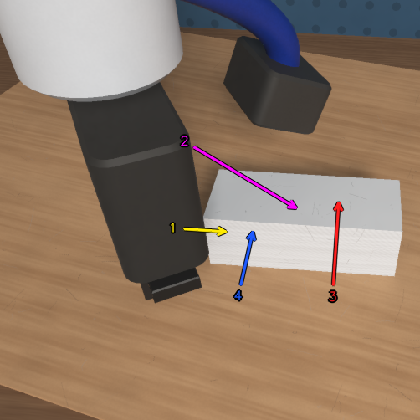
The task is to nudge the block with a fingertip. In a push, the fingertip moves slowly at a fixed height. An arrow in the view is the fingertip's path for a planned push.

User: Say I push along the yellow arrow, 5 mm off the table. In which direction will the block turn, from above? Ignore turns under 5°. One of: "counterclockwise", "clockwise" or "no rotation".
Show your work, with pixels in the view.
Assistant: The push goes from (184, 228) to (225, 231).
In the view, it goes mostly right.
The center of mass is at (305, 221). Projected to the push's height, it's at (304, 236).
The push's line passes through the center of mass.
Pushing right, through the center of mass, slides it with almost no turn.
Answer: no rotation
